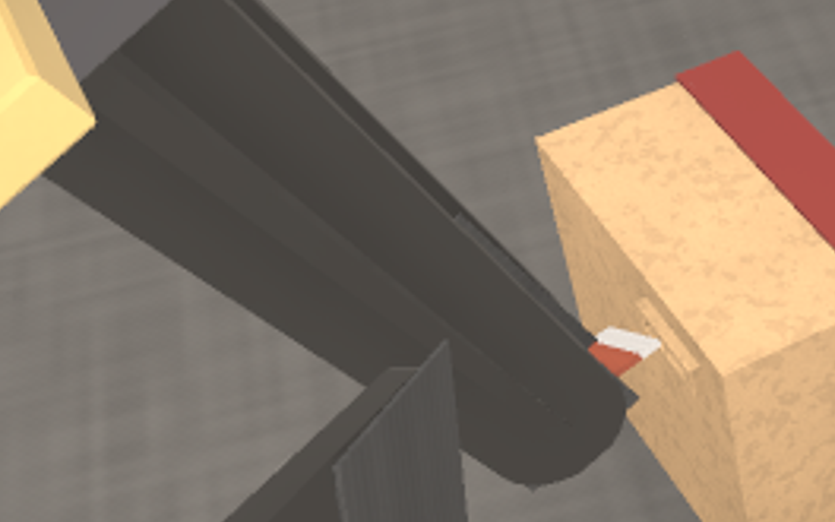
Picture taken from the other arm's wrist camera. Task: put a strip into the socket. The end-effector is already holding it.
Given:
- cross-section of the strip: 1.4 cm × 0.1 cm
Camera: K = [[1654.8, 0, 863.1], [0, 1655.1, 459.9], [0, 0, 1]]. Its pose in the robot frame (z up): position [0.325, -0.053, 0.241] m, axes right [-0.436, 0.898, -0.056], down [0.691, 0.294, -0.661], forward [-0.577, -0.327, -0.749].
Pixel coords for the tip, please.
[634, 335]

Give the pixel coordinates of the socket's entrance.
[664, 349]

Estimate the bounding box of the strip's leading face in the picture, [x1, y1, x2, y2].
[609, 326, 661, 345]

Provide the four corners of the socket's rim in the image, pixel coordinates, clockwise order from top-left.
[642, 317], [684, 373], [686, 382], [644, 327]

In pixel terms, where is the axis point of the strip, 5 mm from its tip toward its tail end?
[610, 353]

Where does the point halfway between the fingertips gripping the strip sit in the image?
[565, 414]

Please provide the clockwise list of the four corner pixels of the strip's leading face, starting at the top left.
[609, 326], [659, 339], [661, 345], [611, 332]

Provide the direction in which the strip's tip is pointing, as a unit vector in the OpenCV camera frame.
[0.68, -0.57, 0.46]

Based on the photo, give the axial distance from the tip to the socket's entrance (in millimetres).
4.6 mm

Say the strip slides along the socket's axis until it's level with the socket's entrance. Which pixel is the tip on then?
[661, 324]

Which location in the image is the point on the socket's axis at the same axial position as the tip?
[638, 361]

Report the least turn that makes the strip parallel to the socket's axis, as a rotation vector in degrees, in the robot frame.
[0, 0, -16]

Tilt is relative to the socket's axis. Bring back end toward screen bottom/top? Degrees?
Toward screen top, 11°

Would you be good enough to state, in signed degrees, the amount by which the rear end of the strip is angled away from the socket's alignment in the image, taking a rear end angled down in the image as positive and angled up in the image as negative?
+11°

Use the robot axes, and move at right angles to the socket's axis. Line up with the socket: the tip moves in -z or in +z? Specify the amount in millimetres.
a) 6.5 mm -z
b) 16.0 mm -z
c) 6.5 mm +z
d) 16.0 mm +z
a

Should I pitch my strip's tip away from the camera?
No.

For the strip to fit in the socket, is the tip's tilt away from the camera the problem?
Yes

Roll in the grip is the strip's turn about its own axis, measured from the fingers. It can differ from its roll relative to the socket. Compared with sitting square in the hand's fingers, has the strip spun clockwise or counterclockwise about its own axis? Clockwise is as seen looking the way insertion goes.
Counterclockwise

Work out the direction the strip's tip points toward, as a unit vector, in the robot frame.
[-0.96, 0.29, 0.00]

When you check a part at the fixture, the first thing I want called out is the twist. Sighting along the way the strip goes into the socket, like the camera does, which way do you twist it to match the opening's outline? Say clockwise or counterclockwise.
clockwise

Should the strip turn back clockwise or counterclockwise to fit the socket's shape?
clockwise
